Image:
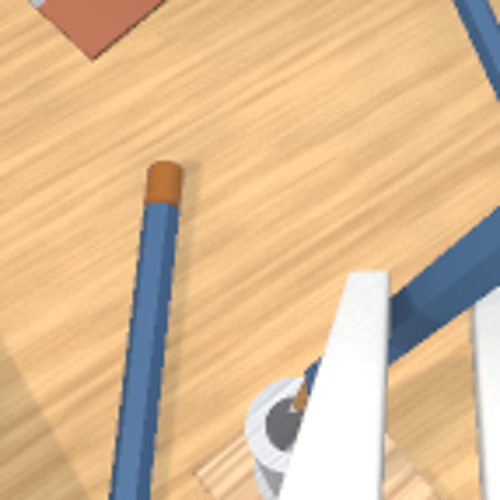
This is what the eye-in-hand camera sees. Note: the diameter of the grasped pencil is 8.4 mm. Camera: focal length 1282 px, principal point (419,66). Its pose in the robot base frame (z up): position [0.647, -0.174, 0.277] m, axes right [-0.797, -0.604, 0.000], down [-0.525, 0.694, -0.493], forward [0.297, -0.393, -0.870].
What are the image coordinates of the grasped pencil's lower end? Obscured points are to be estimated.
(291,410)
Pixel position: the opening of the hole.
(292,424)
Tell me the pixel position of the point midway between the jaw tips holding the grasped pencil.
(429,294)
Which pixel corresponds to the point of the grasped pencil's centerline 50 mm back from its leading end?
(394,329)
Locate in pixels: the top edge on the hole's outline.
(294,396)
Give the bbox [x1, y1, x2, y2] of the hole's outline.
[265, 396, 320, 452]
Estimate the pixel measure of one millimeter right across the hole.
5.5
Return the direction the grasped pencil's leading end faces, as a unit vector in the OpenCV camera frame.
[-0.37, 0.45, 0.81]
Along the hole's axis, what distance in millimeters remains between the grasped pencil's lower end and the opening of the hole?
Can't tell exactly when looking along the axis: roughly 0 to 14 mm. A side view would help.
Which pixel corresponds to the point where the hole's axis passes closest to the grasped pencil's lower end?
(287,409)
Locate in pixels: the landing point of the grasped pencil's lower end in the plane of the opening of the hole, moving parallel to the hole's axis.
(296,425)
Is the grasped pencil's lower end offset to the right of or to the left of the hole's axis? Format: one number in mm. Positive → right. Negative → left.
1
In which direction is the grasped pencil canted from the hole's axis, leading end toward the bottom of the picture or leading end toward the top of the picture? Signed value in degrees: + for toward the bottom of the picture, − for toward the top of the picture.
-1
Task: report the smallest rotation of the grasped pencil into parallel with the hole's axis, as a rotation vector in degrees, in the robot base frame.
[-13, 18, 0]
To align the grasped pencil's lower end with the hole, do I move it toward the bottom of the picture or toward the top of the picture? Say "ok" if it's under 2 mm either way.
ok
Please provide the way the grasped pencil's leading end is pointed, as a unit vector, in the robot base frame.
[0.30, 0.22, -0.93]
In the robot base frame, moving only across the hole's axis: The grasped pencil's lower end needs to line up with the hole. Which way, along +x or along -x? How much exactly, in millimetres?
+x, 1 mm
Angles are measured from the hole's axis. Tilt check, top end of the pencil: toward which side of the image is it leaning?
Right
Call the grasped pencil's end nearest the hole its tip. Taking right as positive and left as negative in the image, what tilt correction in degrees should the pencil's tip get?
22°
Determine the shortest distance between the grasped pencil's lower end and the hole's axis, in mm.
1 mm
